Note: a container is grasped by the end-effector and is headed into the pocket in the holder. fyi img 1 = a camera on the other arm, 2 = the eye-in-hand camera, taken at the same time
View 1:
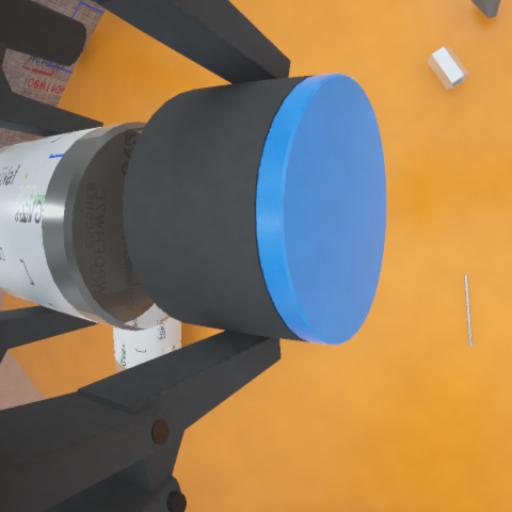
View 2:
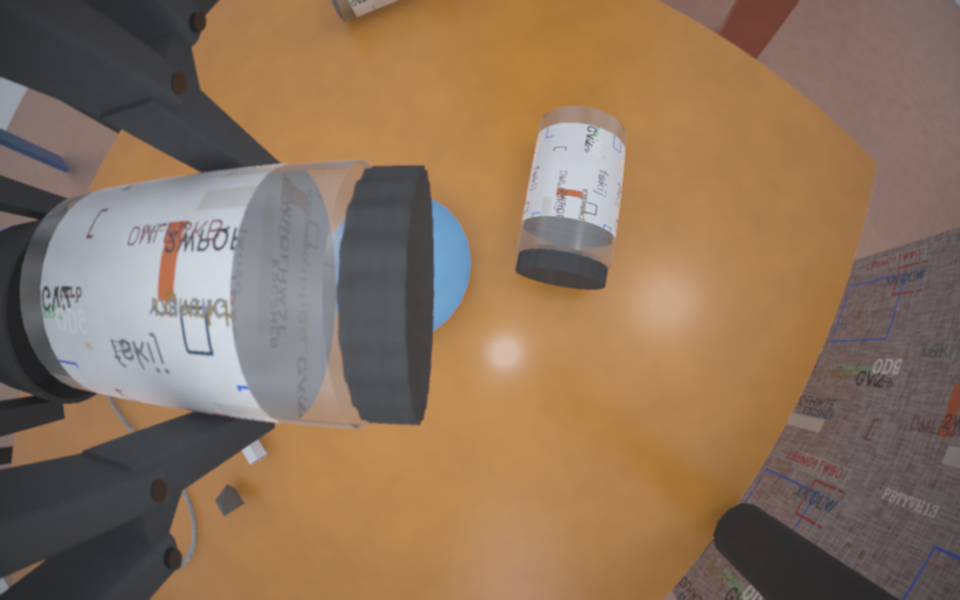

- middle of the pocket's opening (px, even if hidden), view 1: [206, 207]
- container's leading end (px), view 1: [146, 226]
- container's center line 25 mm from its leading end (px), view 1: [103, 224]
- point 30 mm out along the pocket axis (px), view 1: [144, 206]
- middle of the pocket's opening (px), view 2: [74, 309]
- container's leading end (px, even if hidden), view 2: [91, 291]
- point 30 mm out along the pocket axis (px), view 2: [121, 312]
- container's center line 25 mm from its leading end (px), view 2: [137, 291]
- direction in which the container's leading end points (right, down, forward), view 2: [-1.00, -0.01, -0.03]
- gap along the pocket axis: 21 mm
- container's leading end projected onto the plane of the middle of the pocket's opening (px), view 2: [61, 291]
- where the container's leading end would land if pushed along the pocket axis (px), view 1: [191, 229]
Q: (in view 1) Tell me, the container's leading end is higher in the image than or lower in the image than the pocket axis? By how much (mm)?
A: 7 mm lower
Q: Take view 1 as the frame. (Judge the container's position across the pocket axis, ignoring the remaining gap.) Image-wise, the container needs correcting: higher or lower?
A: Higher
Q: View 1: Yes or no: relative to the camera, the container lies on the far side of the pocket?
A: No
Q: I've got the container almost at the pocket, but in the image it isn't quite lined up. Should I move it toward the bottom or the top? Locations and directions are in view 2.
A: bottom
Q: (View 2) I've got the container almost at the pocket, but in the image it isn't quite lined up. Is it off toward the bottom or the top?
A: top
